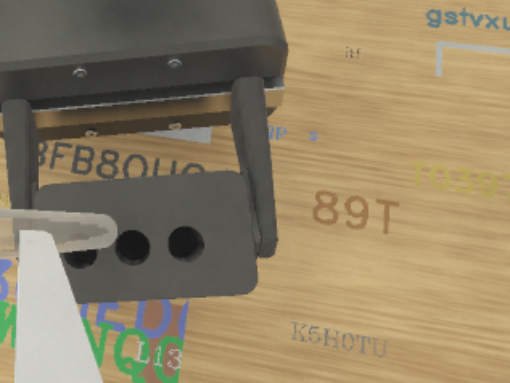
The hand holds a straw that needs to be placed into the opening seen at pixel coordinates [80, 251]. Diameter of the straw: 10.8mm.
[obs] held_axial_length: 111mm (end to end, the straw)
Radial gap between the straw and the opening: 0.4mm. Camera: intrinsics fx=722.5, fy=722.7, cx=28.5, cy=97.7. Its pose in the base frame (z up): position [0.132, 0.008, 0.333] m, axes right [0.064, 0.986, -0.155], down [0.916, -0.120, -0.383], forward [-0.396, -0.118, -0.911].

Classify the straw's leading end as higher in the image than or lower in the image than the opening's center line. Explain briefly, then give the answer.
Leading end at (101, 231), opening at (80, 251)
Gap along the axis ≈ 7.9 mm
Pushed straight in, it lands at (102, 230)
Its miss has a component of 20.7 px toward the top of the picture
Scale that way ≈ 3.08 px/mm
Offset = 20.7 / 3.08 = 6.7 mm
Answer: higher
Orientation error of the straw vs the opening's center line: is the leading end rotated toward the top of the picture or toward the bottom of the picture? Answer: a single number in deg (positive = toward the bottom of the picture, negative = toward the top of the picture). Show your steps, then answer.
Leading end at (101, 231)
50 mm back along its center line: (50, 232)
If it were straight, that would be at (89, 234)
The difference has a component of 2.2 px toward the top of the picture
At about 3.99 px/mm, that's 2.2 / 3.99 = 0.6 mm
Its back end leans asin(0.6 / 50) = 1° that way, so its leading end points toward the bottom of the picture
Answer: +1
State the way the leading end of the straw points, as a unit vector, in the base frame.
[-0.19, 0.22, -0.96]
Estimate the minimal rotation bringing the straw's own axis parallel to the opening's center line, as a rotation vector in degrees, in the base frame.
[-11, 2, 3]
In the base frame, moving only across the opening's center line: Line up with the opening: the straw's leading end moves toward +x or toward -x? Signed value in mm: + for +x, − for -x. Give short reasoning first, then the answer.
Move to the right ≈ -7.5 mm, along [0.10, 0.99, 0.00]
Move toward the bottom of the picture ≈ 6.7 mm, along [0.97, -0.10, -0.23]
x: -7.5 × 0.1 + 6.7 × 0.97 = 5.7 mm
Answer: +5.7
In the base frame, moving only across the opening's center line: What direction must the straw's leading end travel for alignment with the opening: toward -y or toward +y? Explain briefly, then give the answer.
Move to the right ≈ -7.5 mm, along [0.10, 0.99, 0.00]
Move toward the bottom of the picture ≈ 6.7 mm, along [0.97, -0.10, -0.23]
y: -7.5 × 0.99 + 6.7 × -0.1 = -8.1 mm
Answer: -y
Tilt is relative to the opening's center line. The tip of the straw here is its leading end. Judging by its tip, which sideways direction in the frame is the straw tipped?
Right
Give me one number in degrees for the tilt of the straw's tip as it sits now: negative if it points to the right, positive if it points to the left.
-12°
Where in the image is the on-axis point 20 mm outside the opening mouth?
(74, 254)
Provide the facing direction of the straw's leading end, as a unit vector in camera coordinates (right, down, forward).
[0.35, 0.16, 0.92]
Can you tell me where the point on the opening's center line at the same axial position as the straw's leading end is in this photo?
(78, 252)
